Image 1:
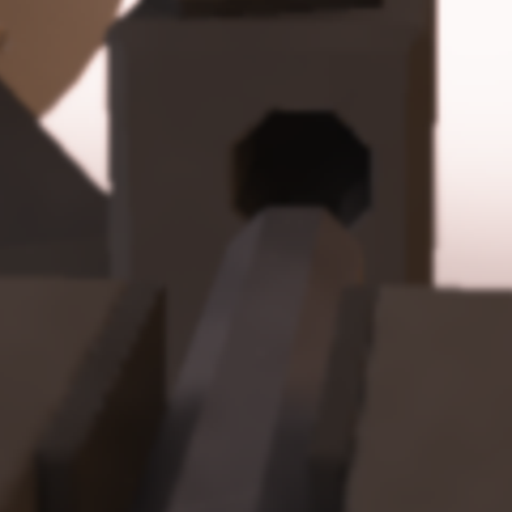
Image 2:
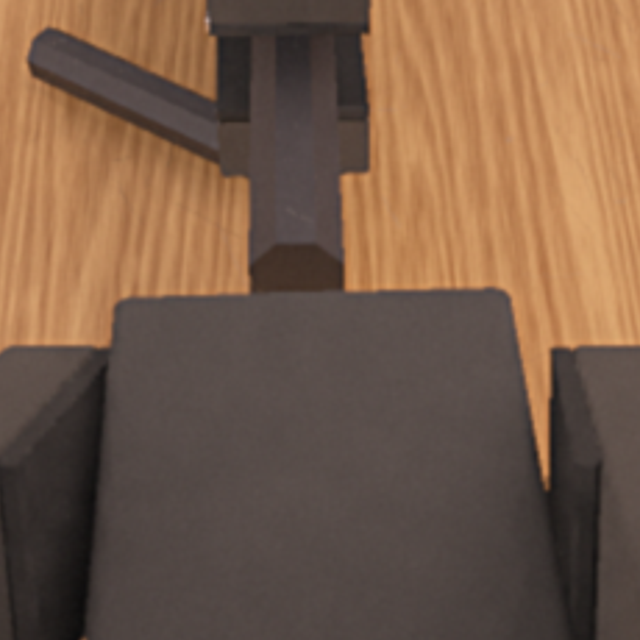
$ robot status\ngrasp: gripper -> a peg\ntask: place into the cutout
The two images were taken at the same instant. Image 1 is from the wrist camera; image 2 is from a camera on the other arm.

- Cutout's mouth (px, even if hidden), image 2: (269, 406)
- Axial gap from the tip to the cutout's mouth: 20.5 mm

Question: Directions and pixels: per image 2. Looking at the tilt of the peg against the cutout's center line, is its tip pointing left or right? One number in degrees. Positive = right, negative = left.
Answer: -1
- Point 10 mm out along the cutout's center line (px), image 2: (268, 339)
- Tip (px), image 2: (297, 280)
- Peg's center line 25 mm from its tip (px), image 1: (273, 363)
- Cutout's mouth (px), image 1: (301, 178)
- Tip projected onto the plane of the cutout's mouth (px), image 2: (302, 411)
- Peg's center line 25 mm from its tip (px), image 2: (295, 149)

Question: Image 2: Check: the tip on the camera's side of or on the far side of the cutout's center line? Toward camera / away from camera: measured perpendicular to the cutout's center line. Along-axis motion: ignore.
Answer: Far side
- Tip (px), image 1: (295, 271)
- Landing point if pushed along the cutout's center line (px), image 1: (312, 214)

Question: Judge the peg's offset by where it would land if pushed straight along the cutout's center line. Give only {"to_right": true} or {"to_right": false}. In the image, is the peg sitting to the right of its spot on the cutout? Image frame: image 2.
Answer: {"to_right": true}

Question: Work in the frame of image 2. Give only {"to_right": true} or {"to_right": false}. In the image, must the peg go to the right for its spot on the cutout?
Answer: {"to_right": false}
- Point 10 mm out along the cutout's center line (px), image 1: (293, 203)

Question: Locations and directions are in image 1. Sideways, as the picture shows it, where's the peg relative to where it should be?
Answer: Too far right

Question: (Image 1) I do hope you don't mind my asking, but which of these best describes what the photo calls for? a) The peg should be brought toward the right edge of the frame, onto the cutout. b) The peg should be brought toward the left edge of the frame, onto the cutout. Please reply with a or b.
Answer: b
